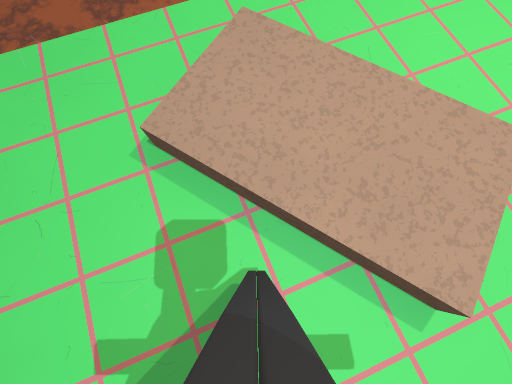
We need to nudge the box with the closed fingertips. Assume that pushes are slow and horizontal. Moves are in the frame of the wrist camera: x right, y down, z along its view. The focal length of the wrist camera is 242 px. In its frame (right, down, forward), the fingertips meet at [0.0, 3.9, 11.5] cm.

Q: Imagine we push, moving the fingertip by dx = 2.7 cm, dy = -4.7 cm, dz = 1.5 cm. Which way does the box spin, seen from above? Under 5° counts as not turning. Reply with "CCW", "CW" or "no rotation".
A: no rotation

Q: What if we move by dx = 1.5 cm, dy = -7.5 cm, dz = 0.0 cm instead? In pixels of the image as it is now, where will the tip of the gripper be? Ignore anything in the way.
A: [289, 117]

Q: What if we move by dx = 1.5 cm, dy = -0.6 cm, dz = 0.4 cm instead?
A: [286, 261]

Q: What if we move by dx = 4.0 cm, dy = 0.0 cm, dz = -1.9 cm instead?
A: [358, 292]
